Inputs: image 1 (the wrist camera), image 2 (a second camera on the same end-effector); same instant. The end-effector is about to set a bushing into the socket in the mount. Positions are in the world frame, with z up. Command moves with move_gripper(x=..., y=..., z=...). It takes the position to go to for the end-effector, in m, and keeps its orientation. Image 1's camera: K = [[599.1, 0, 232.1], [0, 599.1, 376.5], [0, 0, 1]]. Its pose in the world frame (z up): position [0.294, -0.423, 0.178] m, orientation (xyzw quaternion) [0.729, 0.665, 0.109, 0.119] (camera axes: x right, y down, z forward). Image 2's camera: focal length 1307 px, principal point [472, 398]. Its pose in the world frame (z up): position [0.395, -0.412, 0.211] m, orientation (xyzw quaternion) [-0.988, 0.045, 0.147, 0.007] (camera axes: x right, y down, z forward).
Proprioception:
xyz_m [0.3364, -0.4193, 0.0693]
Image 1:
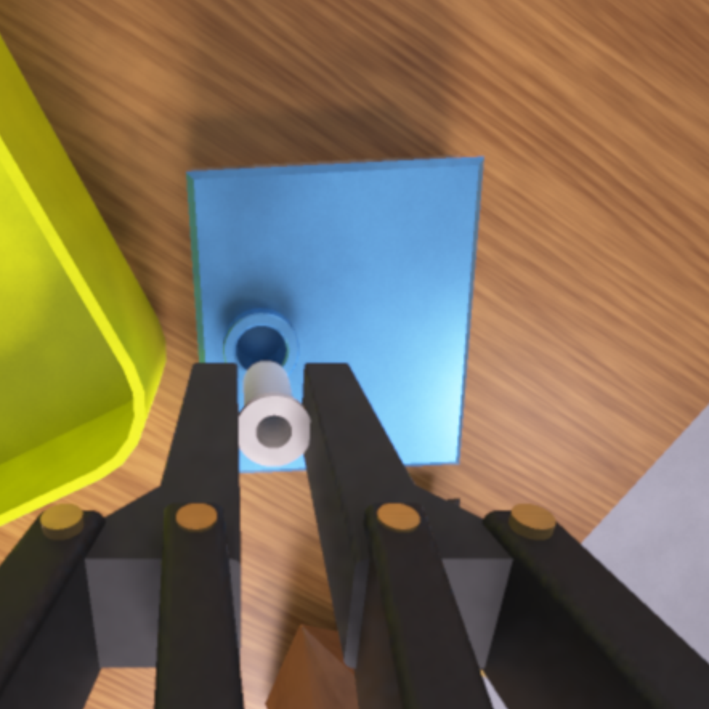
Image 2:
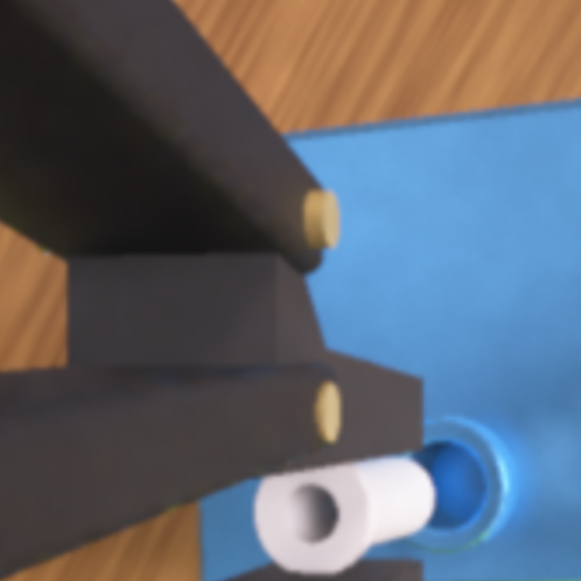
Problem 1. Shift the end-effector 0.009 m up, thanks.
move_gripper(x=0.3364, y=-0.4193, z=0.0783)
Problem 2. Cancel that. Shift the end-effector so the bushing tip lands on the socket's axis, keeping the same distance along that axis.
move_gripper(x=0.3354, y=-0.4192, z=0.0693)
